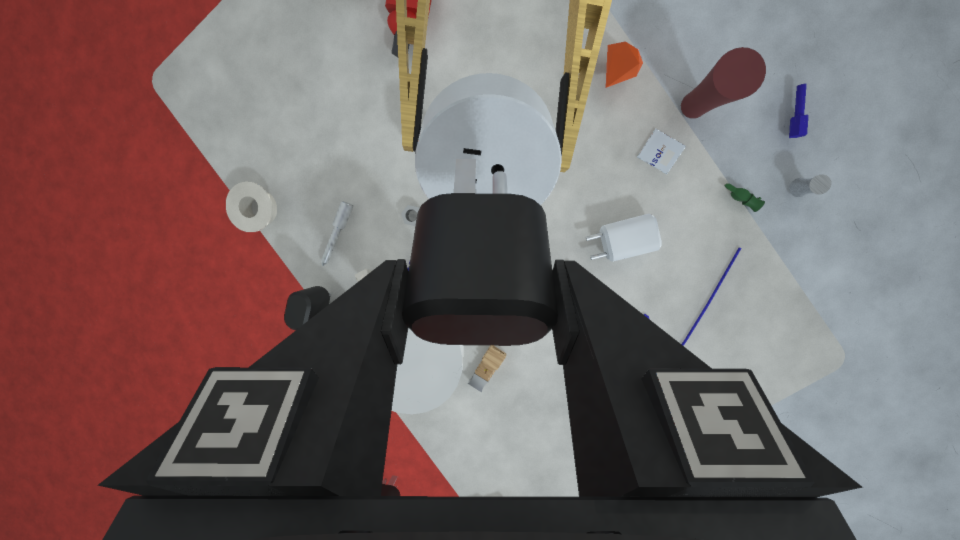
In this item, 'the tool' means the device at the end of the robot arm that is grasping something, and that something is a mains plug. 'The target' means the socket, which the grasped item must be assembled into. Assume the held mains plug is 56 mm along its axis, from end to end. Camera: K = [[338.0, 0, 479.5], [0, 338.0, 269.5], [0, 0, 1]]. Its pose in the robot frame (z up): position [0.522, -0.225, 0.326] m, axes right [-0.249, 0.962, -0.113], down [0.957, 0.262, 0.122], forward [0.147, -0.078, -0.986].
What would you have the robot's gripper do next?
Swing the mains plug's back end 9 degrees towards the camera, pivoting on its leading end. Turn it 8 degrees clockwise, as seen from its back end. Move the mains plug 9.9 mm away from the camera. Then guide it straight in.
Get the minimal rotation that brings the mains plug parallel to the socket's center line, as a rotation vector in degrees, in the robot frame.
[2, -9, 1]
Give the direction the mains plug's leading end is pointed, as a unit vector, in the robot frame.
[-0.73, -0.25, -0.64]
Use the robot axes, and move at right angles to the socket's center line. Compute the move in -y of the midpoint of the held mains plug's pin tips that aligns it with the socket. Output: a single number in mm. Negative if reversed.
-1.6
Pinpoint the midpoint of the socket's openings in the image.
(483, 168)
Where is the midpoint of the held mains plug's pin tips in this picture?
(482, 175)
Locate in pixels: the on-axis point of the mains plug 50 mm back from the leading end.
(479, 311)
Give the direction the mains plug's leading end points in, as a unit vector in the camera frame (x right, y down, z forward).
[0.01, -0.84, 0.54]
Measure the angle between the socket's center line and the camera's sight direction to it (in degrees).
32 degrees
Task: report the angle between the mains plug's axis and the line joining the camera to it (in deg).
42 degrees
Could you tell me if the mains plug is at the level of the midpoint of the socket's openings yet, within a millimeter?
No
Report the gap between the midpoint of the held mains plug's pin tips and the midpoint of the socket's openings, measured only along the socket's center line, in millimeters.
20.5 mm
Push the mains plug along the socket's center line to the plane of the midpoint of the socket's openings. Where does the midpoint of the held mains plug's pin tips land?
(482, 144)
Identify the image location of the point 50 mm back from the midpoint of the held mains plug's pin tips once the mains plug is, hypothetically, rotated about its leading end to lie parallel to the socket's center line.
(482, 294)
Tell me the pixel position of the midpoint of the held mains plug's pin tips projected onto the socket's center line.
(483, 199)
